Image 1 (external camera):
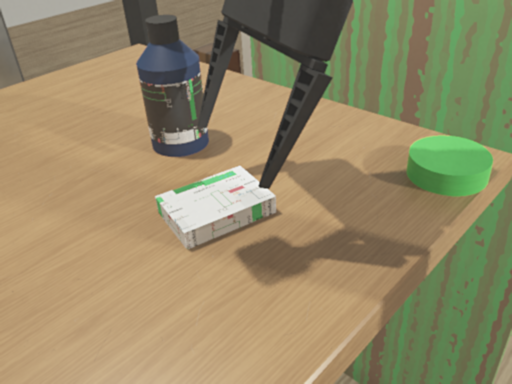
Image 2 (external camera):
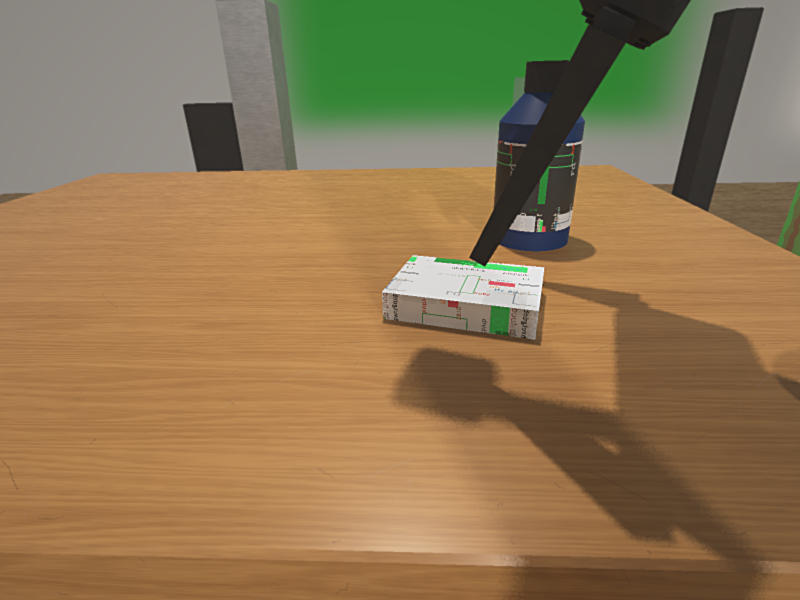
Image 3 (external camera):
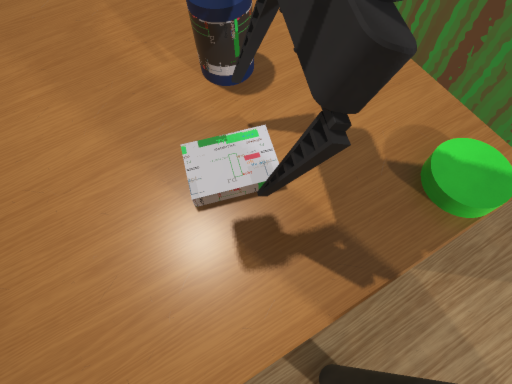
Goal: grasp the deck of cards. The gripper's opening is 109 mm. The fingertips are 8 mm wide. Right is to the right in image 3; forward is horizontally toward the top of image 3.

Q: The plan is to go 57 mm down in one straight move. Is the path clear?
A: No
